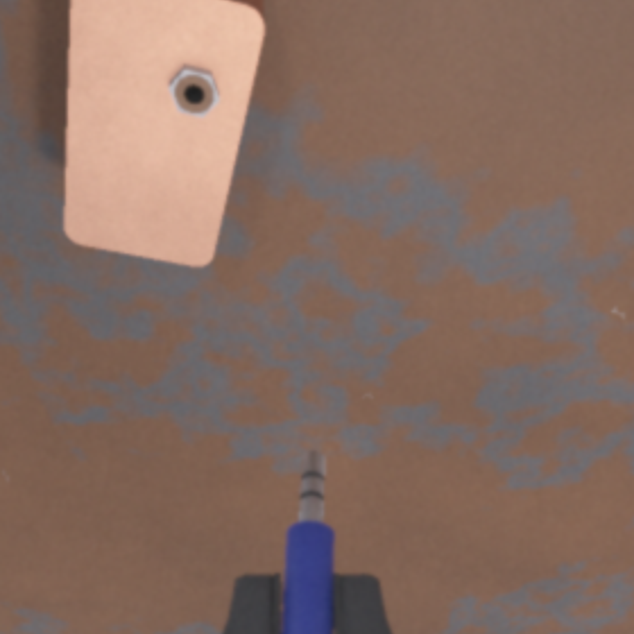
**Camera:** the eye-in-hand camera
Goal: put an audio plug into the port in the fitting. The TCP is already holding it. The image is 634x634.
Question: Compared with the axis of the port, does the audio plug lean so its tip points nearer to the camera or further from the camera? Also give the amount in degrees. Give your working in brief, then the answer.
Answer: If it were straight, the audio plug would be seen about 55° from end-on
It's seen about 53° from end-on
Its rear end leans 55 - 53 = 2° nearer to the camera, so its tip points further from the camera
Answer: further, 2°
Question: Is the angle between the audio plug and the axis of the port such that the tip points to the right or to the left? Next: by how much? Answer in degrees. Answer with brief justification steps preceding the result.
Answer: Tip at (313, 455)
20 mm back along its center line: (309, 569)
If it were straight, that would be at (317, 572)
The difference has a component of 8.8 px to the left
At about 7.07 px/mm, that's 8.8 / 7.07 = 1.2 mm
Its rear end leans asin(1.2 / 20) = 3° that way, so its tip points to the right
Answer: right, 3°
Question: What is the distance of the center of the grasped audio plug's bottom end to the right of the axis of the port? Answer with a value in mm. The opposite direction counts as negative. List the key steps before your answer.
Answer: Tip at (313, 455), port at (194, 94)
Gap along the axis ≈ 89.0 mm
Pushed straight in, it lands at (299, 88)
Its miss has a component of 105.1 px to the right
Scale that way ≈ 5.0 px/mm
Offset = 105.1 / 5.0 = 21.0 mm
Answer: +21.0
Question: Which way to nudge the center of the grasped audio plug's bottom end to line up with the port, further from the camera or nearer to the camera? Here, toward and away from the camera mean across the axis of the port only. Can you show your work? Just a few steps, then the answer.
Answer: Tip at (313, 455), port at (194, 94)
Gap along the axis ≈ 89.0 mm
Pushed straight in, it lands at (299, 88)
Its miss has a component of 10.8 px nearer to the camera
Scale that way ≈ 4.86 px/mm
Offset = 10.8 / 4.86 = 2.2 mm
Answer: further
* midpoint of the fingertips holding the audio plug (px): (307, 578)
